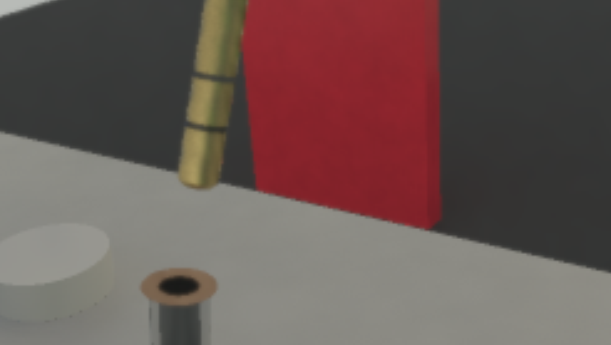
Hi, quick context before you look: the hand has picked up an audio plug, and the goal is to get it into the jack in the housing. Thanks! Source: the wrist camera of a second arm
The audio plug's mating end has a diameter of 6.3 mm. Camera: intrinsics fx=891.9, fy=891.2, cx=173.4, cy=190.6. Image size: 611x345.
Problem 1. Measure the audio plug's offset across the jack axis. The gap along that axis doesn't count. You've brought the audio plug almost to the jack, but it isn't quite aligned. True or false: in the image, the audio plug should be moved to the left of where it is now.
True
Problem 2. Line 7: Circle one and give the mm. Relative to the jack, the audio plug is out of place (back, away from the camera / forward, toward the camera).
Forward, toward the camera, 2.7 mm
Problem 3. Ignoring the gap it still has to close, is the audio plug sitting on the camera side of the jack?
Yes
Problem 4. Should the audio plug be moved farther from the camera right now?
Yes
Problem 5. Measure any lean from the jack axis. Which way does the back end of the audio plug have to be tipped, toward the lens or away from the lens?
Toward the lens
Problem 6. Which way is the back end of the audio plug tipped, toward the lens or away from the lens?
Away from the lens
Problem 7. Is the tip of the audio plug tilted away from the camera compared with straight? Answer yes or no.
no
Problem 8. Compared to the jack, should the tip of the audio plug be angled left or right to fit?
Right.
